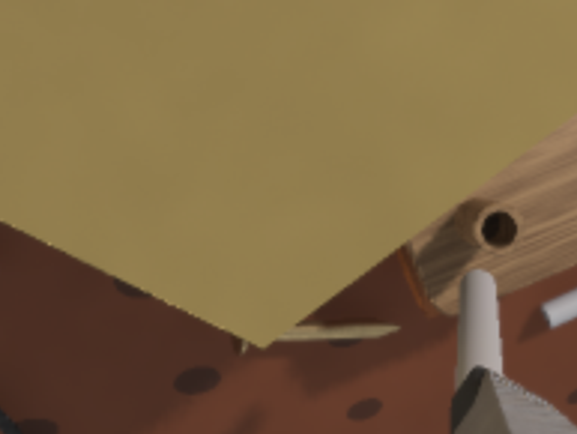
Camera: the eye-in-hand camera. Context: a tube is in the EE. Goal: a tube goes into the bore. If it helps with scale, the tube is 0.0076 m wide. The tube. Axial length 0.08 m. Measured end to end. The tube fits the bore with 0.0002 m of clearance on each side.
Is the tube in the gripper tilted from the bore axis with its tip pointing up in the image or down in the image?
up
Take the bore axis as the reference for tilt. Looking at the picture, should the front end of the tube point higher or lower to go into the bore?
lower
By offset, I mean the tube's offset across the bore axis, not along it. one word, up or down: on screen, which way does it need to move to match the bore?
up
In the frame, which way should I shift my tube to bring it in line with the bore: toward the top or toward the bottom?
top
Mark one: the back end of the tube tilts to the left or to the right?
left
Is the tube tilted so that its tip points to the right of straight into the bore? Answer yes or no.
yes
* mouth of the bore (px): (499, 229)
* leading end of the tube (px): (477, 287)
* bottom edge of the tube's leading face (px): (477, 303)
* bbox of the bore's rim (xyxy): [481, 211, 517, 248]
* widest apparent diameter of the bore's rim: 37 px
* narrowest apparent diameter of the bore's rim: 35 px
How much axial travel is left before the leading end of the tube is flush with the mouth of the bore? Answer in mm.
Can't tell exactly when looking along the axis: about 4 to 22 mm. A side view would settle it.
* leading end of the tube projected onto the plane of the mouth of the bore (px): (470, 281)
